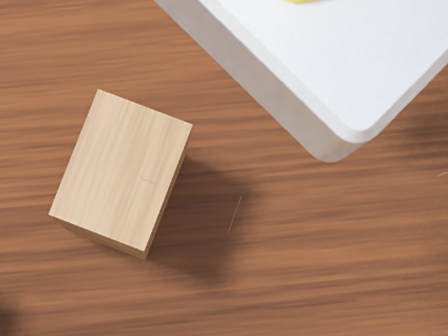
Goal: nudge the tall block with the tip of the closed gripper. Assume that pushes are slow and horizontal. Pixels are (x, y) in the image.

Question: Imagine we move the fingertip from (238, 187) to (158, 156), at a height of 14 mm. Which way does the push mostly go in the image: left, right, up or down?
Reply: left

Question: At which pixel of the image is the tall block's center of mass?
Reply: (123, 182)

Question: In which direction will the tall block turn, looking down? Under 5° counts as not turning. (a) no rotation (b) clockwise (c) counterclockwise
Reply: c
